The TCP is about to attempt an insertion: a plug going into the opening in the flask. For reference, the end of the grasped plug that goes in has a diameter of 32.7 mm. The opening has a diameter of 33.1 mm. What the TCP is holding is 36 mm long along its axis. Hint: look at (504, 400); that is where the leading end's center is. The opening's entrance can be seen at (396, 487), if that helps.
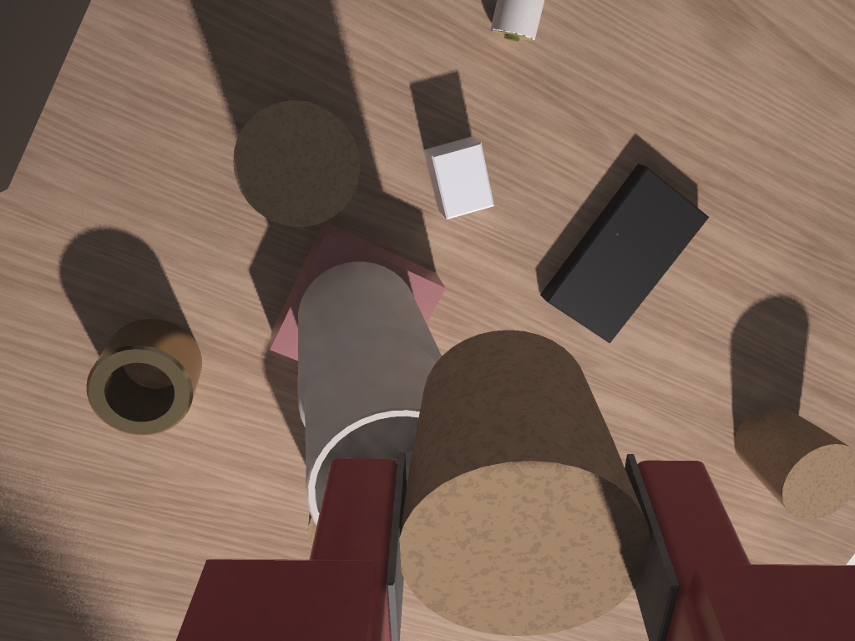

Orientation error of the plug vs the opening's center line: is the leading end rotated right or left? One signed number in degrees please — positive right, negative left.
14

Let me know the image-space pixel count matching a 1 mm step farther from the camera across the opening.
4.1

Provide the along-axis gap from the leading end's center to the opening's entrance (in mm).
10.6 mm

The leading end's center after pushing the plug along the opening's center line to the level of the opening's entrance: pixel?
(490, 375)

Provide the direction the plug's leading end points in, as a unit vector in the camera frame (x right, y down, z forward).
[0.02, -0.50, 0.86]

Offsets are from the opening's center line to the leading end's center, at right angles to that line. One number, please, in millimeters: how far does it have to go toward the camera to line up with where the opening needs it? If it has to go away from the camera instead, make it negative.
-16.8 mm

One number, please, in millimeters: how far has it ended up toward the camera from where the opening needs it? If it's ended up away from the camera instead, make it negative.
+16.8 mm

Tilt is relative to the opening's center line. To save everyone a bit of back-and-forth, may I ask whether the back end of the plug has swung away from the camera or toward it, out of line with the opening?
Away

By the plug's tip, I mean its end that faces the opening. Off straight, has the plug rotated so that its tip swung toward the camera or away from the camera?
Toward the camera
